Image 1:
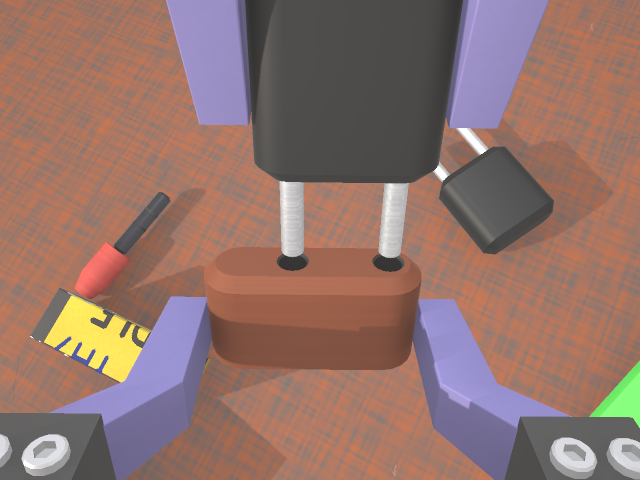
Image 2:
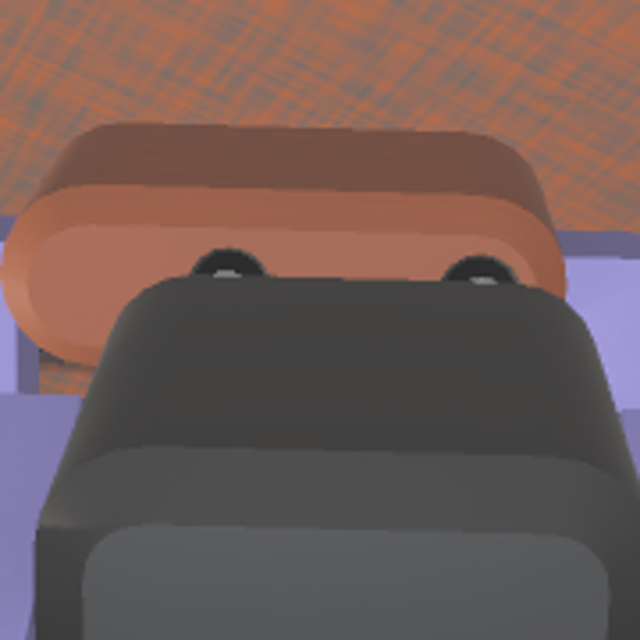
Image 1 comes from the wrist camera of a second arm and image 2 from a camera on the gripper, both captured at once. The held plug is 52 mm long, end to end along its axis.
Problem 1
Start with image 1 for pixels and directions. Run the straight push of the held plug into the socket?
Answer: Yes. It's lined up and straight, so push it straight in.
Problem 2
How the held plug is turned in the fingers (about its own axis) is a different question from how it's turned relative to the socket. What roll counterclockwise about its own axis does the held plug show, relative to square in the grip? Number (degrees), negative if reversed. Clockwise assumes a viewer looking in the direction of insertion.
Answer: 0.0
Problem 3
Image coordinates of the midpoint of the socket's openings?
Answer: (340, 261)
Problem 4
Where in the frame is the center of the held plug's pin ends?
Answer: (341, 252)
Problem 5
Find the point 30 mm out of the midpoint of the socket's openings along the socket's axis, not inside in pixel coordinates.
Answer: (347, 117)
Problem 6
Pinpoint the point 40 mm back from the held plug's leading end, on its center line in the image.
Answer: (350, 43)
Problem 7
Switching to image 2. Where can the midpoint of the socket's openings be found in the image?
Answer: (354, 291)
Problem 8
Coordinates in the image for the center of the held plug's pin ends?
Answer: (354, 300)
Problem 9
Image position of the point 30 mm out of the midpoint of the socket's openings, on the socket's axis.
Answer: (350, 446)
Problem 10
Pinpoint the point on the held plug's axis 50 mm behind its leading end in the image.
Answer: (345, 618)
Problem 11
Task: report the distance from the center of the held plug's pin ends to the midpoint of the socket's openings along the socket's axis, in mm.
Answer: 2.1 mm
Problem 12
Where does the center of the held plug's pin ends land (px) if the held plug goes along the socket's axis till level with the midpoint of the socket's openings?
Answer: (354, 291)
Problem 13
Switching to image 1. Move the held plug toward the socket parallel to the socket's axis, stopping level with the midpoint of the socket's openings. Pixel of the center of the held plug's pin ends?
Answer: (340, 261)
